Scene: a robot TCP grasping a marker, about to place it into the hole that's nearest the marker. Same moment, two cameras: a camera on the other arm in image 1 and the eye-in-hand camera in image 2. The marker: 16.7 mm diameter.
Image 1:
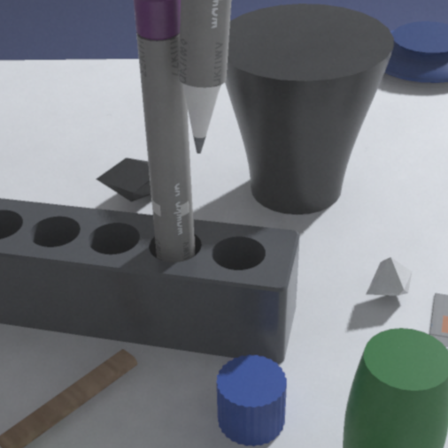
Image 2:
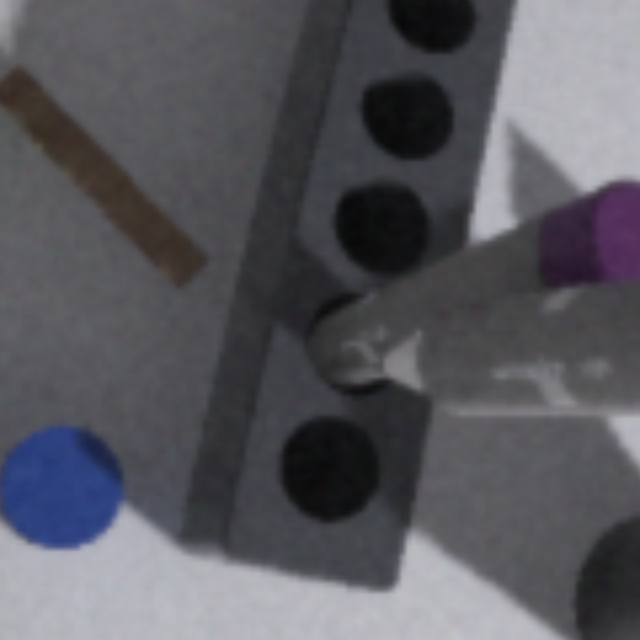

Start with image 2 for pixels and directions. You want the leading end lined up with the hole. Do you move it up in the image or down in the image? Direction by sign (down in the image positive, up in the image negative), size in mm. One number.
17

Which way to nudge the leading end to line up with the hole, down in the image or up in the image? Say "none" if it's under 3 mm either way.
Down

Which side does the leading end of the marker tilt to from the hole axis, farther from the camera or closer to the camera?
Closer

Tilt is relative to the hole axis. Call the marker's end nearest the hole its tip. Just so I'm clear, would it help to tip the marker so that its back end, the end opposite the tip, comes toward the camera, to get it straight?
Yes

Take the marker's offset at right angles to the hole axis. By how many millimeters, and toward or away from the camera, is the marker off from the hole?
7 mm toward the camera.

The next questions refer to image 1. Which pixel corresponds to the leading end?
[198, 152]

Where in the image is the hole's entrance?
[238, 253]

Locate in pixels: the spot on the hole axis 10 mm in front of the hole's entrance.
[238, 234]

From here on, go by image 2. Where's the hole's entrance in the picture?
[330, 468]

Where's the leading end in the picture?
[378, 366]

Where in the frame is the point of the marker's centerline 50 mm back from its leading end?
[547, 353]

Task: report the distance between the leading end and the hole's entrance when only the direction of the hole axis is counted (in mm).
57 mm

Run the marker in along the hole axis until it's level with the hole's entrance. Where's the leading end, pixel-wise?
[281, 399]

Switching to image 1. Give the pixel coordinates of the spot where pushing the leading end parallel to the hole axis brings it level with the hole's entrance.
[203, 270]

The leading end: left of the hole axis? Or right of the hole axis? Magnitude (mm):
Left, 15 mm

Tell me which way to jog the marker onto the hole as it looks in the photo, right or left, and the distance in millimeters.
Right, 15 millimeters
